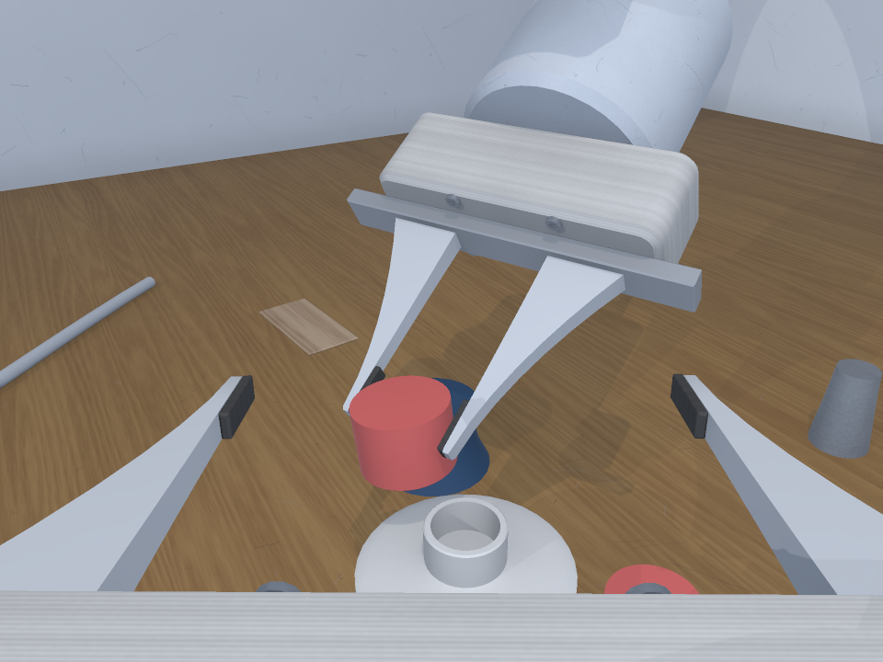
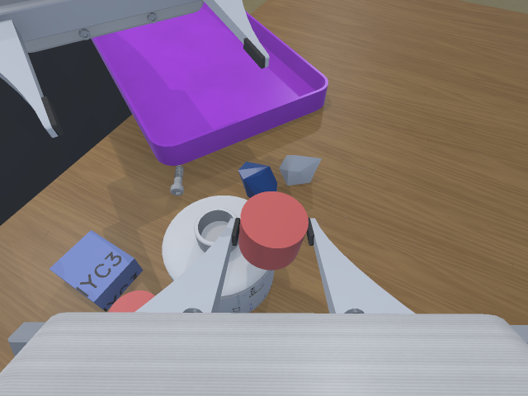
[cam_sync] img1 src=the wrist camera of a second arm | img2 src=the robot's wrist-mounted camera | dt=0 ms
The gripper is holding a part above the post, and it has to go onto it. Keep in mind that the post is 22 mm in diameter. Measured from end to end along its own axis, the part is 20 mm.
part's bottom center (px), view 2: (269, 242)
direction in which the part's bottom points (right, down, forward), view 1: [0.11, 0.89, 0.43]
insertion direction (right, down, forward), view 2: [-0.01, 0.59, 0.81]
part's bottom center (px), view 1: (408, 460)
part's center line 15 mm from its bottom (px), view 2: (273, 224)
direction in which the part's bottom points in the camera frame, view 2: [-0.10, 0.61, 0.79]
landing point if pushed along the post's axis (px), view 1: (409, 470)
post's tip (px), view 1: (465, 525)
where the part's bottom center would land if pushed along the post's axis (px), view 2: (268, 245)
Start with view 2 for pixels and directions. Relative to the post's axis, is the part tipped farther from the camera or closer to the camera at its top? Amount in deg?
farther, 1°
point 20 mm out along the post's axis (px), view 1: (465, 462)
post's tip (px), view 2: (216, 225)
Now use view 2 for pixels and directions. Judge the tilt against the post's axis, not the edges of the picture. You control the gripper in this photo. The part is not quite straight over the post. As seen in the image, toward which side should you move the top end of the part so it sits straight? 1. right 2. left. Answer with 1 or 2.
2
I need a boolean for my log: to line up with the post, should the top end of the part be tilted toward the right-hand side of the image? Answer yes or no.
no
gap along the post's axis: 3.5 mm
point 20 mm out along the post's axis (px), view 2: (211, 201)
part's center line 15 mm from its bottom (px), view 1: (402, 415)
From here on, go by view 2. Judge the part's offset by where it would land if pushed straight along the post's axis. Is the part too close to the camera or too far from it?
Too close
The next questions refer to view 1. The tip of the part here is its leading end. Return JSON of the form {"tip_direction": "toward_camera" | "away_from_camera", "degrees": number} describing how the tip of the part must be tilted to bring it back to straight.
{"tip_direction": "away_from_camera", "degrees": 2}
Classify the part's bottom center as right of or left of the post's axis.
left
